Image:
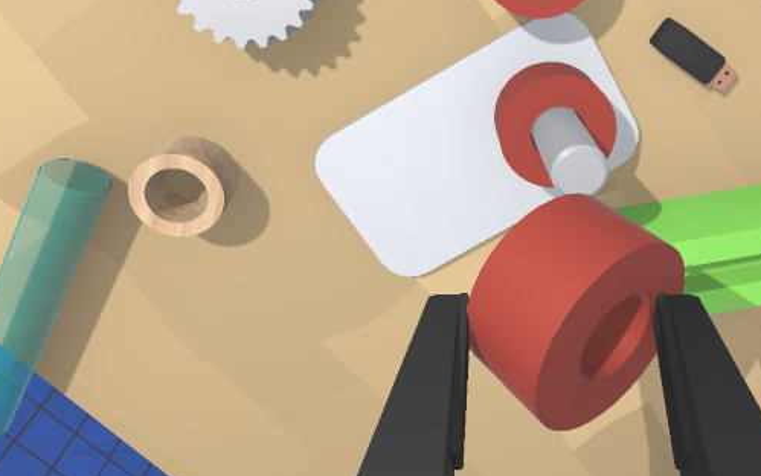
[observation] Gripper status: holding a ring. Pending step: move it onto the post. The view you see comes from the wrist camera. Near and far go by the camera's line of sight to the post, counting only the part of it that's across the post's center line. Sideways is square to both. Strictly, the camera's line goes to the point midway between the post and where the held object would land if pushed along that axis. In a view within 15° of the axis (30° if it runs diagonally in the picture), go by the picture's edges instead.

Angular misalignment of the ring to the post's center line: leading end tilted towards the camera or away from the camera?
Towards
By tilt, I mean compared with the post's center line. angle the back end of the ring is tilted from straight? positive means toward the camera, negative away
-22°
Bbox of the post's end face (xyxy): [556, 150, 605, 196]
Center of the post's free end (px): (580, 174)
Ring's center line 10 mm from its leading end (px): (582, 311)
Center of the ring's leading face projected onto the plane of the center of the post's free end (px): (513, 179)
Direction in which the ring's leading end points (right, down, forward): [-0.64, -0.39, 0.66]
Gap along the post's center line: 47 mm
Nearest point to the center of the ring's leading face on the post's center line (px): (634, 271)
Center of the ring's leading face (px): (543, 280)
